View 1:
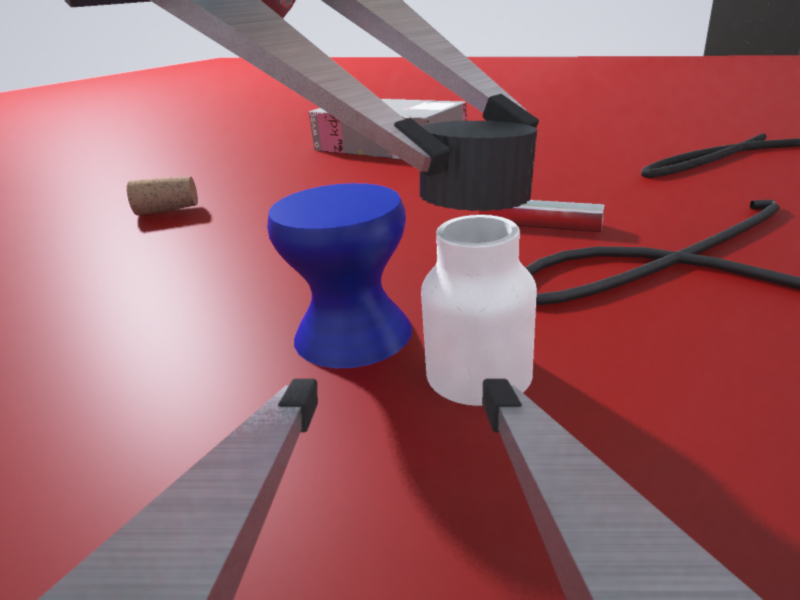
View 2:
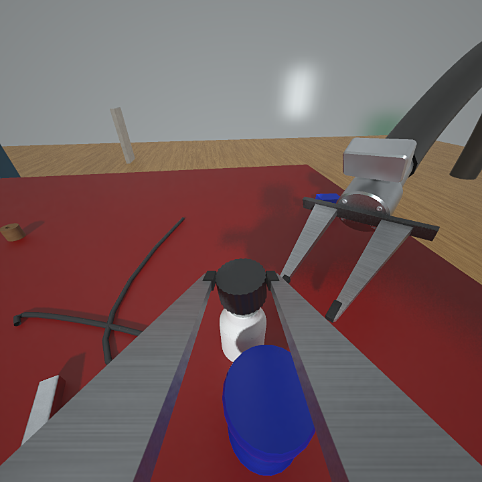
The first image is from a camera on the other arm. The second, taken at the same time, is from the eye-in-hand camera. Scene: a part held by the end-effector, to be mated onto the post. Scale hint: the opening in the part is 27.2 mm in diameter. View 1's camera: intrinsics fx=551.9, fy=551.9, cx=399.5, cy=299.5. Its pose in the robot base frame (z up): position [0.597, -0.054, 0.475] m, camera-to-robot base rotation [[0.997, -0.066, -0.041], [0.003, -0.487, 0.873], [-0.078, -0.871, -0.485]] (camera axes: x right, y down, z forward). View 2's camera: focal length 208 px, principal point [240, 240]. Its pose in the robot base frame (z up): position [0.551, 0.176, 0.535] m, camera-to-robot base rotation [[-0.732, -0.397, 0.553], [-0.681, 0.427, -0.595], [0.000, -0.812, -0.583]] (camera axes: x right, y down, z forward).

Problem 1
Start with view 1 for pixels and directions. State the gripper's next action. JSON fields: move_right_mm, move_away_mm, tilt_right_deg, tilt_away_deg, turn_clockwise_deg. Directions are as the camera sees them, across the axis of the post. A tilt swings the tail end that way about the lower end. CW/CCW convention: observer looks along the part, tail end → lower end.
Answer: {"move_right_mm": 0.8, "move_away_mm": -0.7, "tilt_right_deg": -4, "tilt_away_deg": -4, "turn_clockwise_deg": 0}
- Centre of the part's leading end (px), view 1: [474, 195]
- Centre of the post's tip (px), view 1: [477, 229]
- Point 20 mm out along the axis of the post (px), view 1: [476, 164]
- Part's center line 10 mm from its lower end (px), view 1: [476, 161]
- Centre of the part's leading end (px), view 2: [243, 294]
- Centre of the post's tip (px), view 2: [243, 303]
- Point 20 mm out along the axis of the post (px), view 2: [243, 284]
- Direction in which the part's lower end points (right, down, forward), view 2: [0.09, 0.81, 0.58]
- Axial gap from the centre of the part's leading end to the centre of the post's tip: 1.06 cm
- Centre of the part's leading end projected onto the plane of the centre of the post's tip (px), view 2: [243, 304]
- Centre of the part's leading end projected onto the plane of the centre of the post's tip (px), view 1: [474, 228]
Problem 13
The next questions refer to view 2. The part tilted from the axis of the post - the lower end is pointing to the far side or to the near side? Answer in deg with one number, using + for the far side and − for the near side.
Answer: 0
